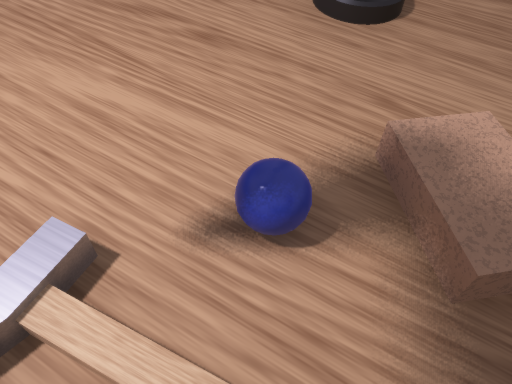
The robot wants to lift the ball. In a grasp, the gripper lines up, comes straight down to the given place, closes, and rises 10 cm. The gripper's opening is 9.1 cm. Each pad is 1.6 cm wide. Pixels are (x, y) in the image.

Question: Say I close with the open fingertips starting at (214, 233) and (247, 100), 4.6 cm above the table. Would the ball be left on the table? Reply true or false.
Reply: true
